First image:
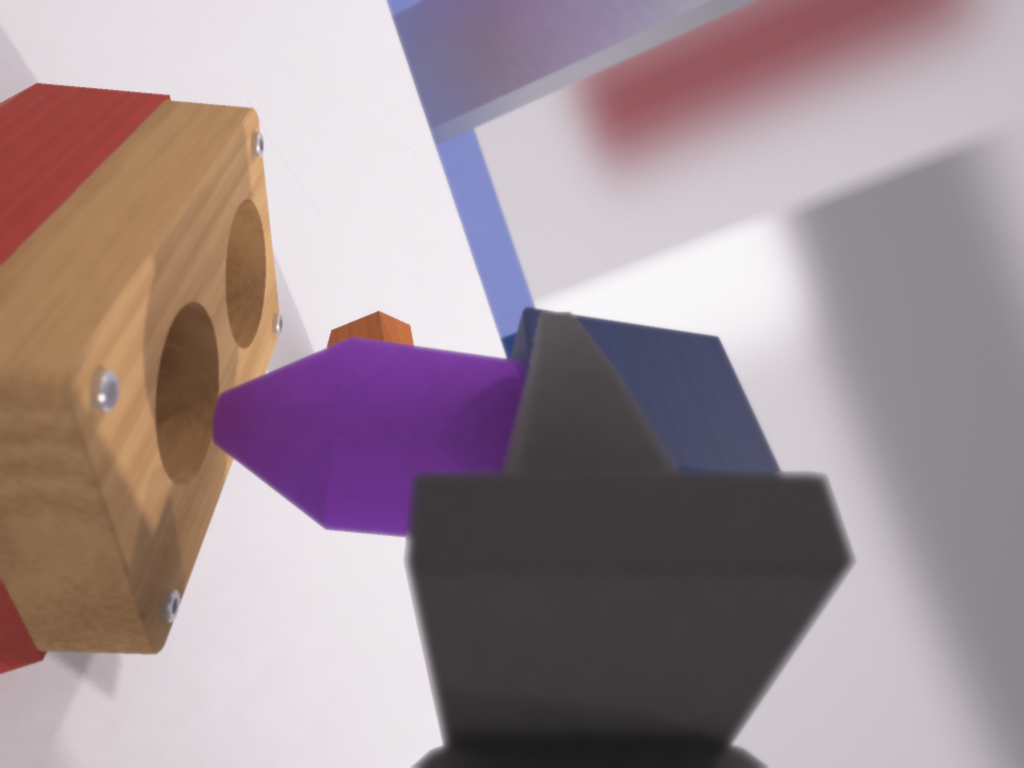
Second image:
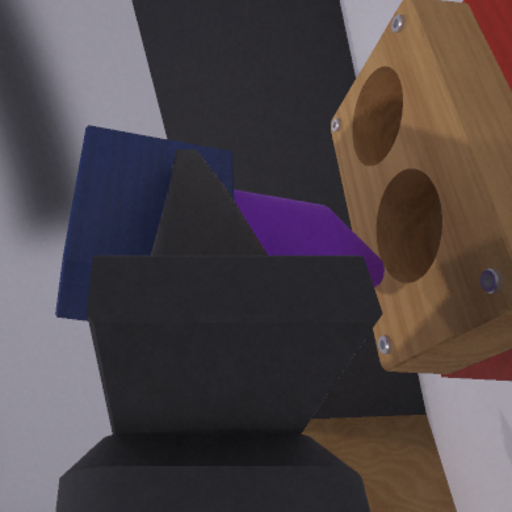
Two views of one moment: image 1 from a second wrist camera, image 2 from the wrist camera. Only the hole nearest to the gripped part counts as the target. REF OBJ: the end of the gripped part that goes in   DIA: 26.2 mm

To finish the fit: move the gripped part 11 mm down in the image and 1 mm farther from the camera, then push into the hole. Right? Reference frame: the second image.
Not yet. That move goes the wrong way. Tilt the gripped part's rear end 5 degrees down in the image and 5 degrees farther from the camera, pivoting on its tip. Shift the gripped part 11 mm up in the image and 1 mm farther from the camera. Then push it straight in.
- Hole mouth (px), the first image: [191, 393]
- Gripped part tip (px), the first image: [218, 418]
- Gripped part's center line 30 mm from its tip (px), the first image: [443, 444]
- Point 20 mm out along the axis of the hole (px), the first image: [330, 401]
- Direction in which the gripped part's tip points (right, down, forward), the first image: [-0.98, -0.13, -0.18]
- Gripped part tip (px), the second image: [375, 271]
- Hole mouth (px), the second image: [405, 225]
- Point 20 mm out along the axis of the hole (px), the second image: [322, 219]
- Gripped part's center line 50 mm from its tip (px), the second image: [162, 239]
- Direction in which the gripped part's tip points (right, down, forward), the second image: [0.98, 0.16, 0.15]
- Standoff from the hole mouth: 7 mm
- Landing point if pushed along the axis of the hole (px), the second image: [405, 273]
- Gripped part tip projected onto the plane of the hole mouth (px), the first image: [161, 414]
